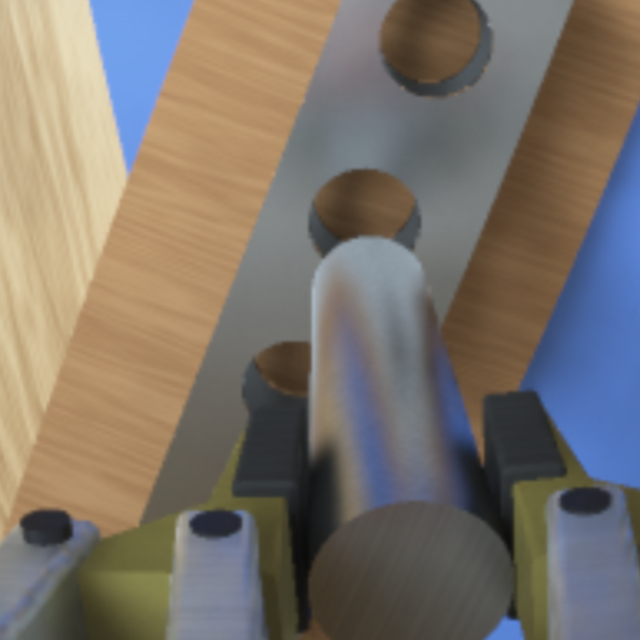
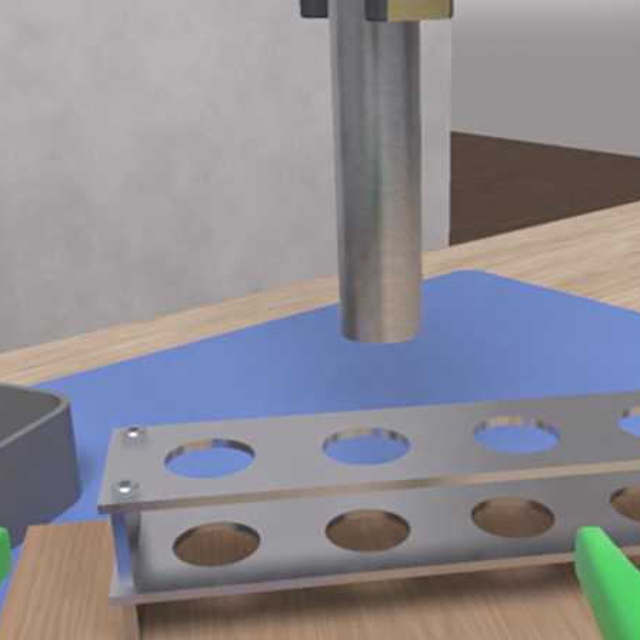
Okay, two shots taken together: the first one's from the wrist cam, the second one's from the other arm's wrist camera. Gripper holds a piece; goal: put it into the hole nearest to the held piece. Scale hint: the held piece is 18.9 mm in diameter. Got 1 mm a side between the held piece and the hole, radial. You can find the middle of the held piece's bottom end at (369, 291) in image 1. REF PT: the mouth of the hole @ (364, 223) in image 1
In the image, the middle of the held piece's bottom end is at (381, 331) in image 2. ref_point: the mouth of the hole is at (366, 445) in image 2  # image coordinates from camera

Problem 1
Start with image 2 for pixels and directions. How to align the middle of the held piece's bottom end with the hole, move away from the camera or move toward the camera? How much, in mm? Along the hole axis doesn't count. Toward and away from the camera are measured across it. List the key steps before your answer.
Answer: Image 2: tip at (381, 331), hole at (366, 445)
Image 1: tip at (369, 291), hole at (364, 223)
Let g be the gap along the axis, d the offset away from image 2's camera, and s the offset to the right in image 2
s ≈ 3.9 mm
In image 2 it looks 26.0 mm out along the axis: 0.9 g + 0.43 d = 26.0
In image 1 it looks 0.9 mm across the axis (right is positive): 0.87 d - 0.49 s = 0.9
Solving: g = 27.3 mm, d = 3.2 mm
So: toward, 3.2 mm

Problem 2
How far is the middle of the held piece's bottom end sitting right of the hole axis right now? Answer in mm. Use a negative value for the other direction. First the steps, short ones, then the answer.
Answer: Tip at (381, 331), hole at (366, 445)
Gap along the axis ≈ 27.3 mm
Pushed straight in, it lands at (382, 439)
Its miss has a component of 16.6 px right
Scale that way ≈ 4.22 px/mm
Offset = 16.6 / 4.22 = 3.9 mm
So: 3.9

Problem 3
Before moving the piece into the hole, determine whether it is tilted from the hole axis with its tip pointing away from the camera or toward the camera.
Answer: toward
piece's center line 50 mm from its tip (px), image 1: (386, 410)
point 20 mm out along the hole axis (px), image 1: (364, 250)
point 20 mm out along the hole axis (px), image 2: (364, 366)
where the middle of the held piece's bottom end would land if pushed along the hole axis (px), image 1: (369, 248)

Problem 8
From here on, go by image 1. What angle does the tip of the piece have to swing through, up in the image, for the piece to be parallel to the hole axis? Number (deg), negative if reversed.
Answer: -1

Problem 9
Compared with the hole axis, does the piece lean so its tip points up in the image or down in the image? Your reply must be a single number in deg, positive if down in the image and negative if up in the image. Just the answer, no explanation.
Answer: -1
